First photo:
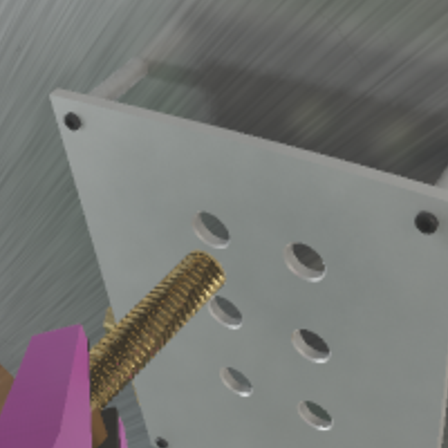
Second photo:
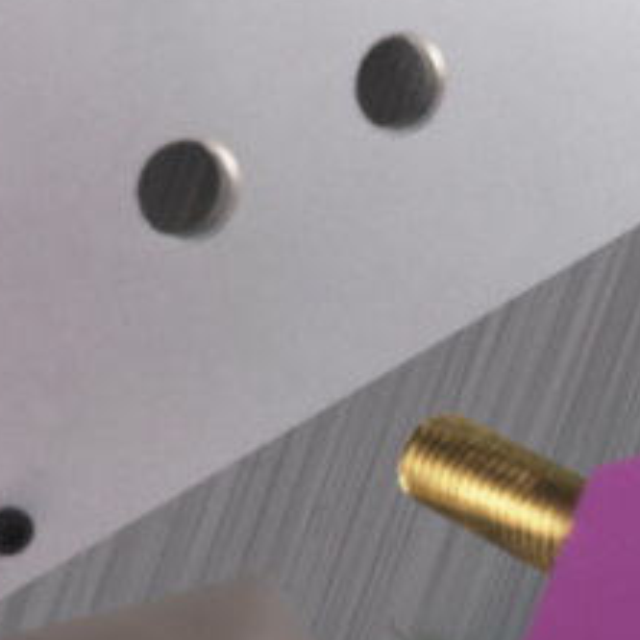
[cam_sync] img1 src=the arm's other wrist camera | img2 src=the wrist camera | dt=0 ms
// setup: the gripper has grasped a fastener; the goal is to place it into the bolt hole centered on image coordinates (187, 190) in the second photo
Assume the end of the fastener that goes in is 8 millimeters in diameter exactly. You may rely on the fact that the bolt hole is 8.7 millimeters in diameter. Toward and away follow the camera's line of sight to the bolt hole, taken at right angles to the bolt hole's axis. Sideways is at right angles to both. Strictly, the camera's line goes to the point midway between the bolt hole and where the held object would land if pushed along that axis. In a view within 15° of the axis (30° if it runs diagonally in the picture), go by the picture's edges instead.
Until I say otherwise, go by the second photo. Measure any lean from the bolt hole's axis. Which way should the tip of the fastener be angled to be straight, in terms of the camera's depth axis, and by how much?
Away from the camera, 2°
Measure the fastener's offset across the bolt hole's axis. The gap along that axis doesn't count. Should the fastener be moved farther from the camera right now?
No
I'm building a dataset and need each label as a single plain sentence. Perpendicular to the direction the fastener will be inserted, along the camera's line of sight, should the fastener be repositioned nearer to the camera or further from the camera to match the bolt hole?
It should be repositioned nearer to the camera.
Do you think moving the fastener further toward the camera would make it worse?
No
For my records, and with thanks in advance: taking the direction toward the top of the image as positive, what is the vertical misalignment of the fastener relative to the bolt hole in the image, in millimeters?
-10 mm
